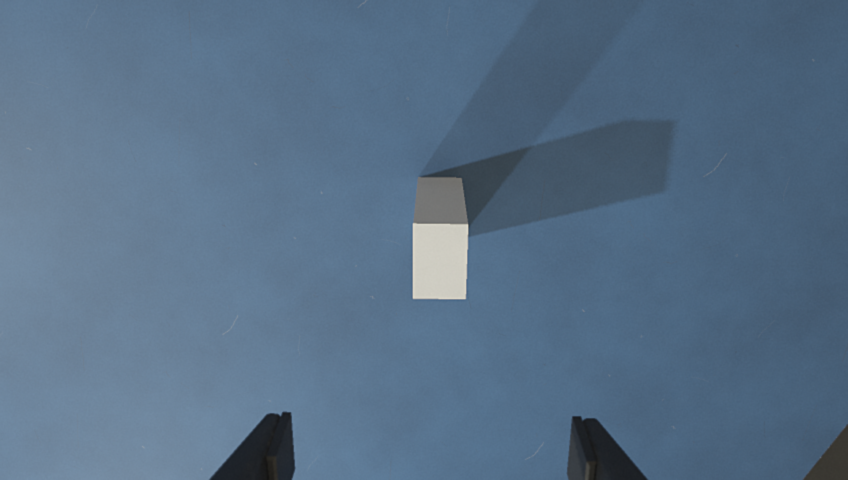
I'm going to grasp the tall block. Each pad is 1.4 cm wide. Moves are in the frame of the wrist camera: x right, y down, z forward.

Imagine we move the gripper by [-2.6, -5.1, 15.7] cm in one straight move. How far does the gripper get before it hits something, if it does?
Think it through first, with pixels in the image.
Path of the gripper's tip: [431, 442] to [366, 215]
Height above the table: 16.5 cm to 0.1 cm
After 10.4 cm, a finger hits the tall block at [465, 248].
Answer: About 10.4 cm

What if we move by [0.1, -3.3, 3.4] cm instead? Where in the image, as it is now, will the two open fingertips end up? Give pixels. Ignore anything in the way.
[321, 270] and [542, 272]

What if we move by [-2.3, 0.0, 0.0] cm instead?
[179, 440] and [453, 444]

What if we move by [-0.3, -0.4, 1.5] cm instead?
[295, 401] and [542, 404]

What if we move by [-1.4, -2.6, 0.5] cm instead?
[231, 308] and [496, 311]

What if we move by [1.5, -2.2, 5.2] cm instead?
[383, 304] and [583, 307]

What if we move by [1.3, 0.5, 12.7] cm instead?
[390, 358] and [533, 359]

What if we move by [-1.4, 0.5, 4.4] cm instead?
[270, 410] and [478, 413]
